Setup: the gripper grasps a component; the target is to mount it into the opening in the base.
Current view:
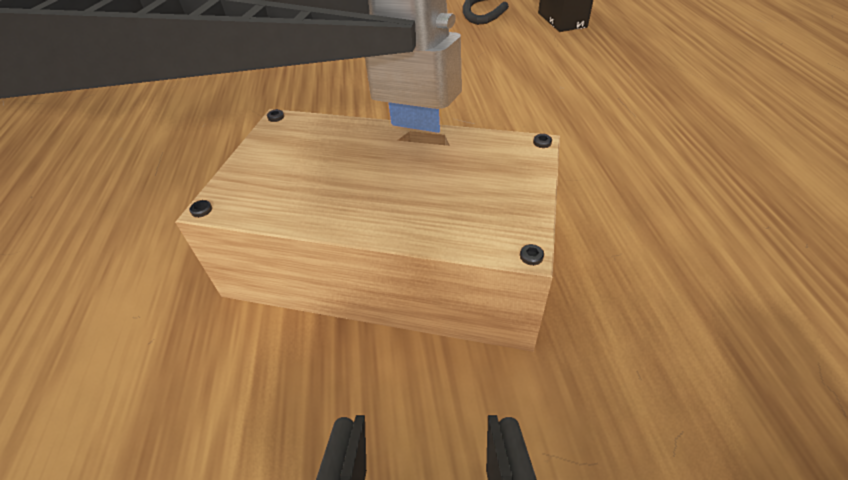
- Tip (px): (419, 125)
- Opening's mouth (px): (425, 137)
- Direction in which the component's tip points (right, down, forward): [0.07, 0.76, 0.65]
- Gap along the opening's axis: 4.7 mm
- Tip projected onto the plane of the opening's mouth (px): (419, 137)
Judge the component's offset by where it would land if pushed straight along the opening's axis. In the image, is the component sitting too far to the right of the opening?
No
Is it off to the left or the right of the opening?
left
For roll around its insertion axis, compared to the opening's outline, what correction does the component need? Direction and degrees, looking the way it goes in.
Counterclockwise 12°
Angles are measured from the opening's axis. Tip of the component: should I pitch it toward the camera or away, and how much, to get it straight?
Away, 6°
